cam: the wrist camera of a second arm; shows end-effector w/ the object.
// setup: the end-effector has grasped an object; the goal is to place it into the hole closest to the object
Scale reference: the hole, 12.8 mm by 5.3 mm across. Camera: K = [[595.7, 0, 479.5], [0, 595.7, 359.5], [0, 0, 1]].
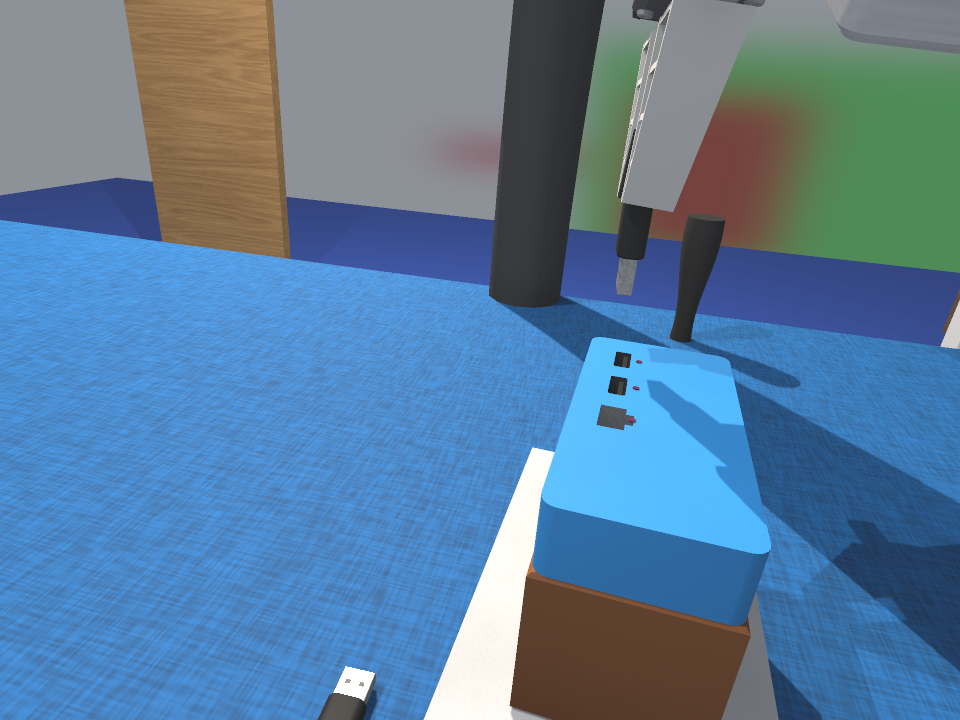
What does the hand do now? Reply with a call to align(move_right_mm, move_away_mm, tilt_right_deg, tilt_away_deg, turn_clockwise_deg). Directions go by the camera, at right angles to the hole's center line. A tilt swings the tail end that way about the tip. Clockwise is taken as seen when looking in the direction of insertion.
align(3.7, -3.3, 0, 0, 7)
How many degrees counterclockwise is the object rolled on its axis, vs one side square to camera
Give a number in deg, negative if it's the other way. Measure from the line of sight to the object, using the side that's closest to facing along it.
6
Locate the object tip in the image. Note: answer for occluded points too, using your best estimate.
(623, 290)
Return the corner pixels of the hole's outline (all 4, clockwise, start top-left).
(616, 351), (631, 353), (629, 368), (613, 365)
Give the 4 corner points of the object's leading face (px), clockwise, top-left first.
(615, 284), (629, 285), (631, 296), (617, 294)
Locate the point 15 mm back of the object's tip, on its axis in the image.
(630, 245)
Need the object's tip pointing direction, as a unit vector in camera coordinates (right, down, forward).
[-0.06, 0.91, 0.42]
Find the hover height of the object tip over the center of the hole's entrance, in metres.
0.0231
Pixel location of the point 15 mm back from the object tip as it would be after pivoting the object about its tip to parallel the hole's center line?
(630, 245)
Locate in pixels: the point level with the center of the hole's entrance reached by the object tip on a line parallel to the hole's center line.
(612, 354)
